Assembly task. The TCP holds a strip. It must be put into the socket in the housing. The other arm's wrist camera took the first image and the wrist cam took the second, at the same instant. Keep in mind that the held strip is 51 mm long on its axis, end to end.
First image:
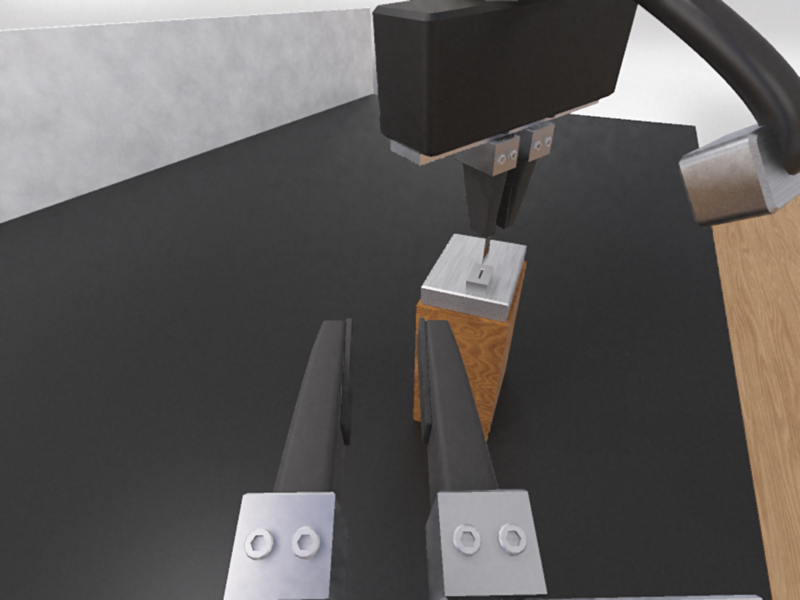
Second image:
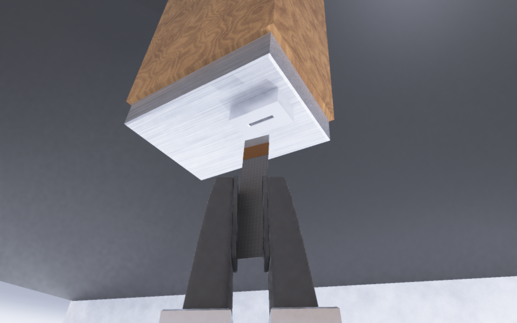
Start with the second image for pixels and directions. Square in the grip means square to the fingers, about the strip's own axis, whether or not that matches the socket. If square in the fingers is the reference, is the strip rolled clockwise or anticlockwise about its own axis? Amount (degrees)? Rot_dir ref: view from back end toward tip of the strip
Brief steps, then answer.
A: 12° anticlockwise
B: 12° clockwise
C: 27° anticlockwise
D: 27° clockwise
Across its tip, its midline runs from [245, 141] to [269, 134]
Square in the fingers, that would run from [243, 137] to [270, 138]
So it's rolled about 27° anticlockwise
Answer: C
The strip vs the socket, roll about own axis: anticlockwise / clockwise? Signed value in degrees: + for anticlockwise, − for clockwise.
-7
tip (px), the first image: [485, 260]
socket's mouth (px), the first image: [480, 273]
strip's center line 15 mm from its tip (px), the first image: [487, 240]
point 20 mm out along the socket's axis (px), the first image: [484, 247]
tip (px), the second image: [257, 137]
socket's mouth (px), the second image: [260, 121]
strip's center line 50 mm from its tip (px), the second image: [247, 256]
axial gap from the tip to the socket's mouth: 10.7 mm
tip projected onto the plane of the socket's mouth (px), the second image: [258, 118]
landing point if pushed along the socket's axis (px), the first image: [483, 274]
